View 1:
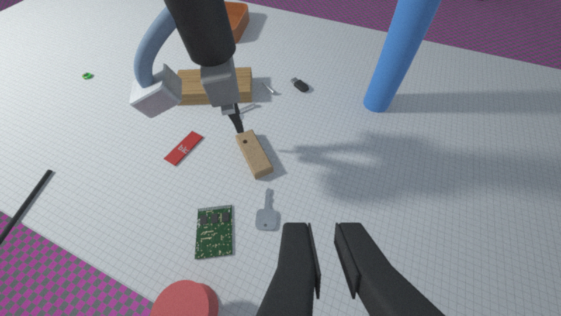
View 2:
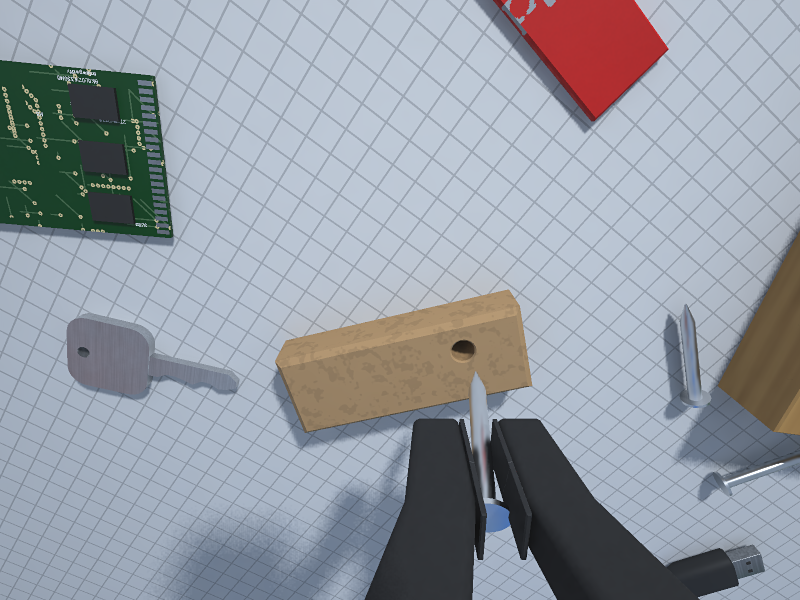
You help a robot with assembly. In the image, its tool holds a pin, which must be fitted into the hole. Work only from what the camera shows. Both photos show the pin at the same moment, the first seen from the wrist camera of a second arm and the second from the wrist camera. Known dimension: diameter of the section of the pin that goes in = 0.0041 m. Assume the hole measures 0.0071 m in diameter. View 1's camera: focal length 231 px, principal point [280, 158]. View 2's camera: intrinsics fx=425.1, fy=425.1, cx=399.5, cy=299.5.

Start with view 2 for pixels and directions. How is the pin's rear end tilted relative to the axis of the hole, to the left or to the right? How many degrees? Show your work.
Tip at [475, 372]
30 mm back along its center line: [483, 477]
If it were straight, that would be at [502, 458]
The difference has a component of 23.3 px to the left
At about 5.26 px/mm, that's 23.3 / 5.26 = 4.4 mm
Its rear end leans asin(4.4 / 30) = 8° that way, so its tip points to the right
=> 8° left
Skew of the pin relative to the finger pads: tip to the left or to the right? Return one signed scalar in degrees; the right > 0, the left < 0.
6
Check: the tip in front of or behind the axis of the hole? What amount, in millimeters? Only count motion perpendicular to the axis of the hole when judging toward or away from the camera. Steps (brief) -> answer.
View 2: tip at [475, 372], hole at [463, 351]
View 1: tip at [239, 133], hole at [245, 141]
Let g be the gap along the axis, d the offset away from view 2's camera, and s the offset to the right in view 2
s ≈ 1.7 mm
In view 2 it looks 5.9 mm out along the axis: 0.51 g + 0.86 d - 0.01 s = 5.9
In view 1 it looks -5.2 mm across the axis (right is positive): 0.97 d - 0.25 s = -5.2
Solving: g = 19.9 mm, d = -4.9 mm
=> 4.9 mm in front
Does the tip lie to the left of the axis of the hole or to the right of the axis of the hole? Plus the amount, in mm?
1.7 mm right
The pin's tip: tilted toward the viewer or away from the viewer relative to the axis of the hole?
Toward
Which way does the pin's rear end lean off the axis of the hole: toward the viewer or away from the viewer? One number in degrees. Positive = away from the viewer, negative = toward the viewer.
8
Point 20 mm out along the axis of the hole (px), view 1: [243, 133]
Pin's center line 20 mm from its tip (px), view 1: [240, 125]
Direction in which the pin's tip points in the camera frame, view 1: [-0.19, 0.47, 0.86]
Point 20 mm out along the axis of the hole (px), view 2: [473, 389]
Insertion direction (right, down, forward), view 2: [0.00, -0.38, 0.92]
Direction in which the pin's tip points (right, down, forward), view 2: [0.10, -0.54, 0.84]
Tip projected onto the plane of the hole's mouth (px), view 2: [464, 336]
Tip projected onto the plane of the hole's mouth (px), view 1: [241, 142]
